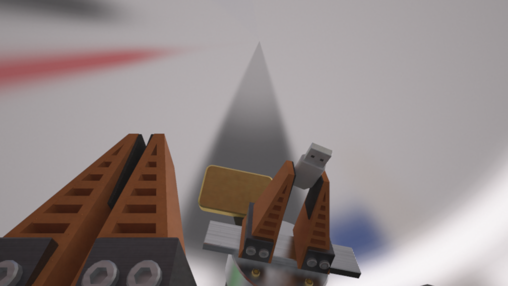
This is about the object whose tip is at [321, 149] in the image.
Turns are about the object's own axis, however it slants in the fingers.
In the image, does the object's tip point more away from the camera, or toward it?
toward
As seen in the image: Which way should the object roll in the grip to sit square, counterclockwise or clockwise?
counterclockwise
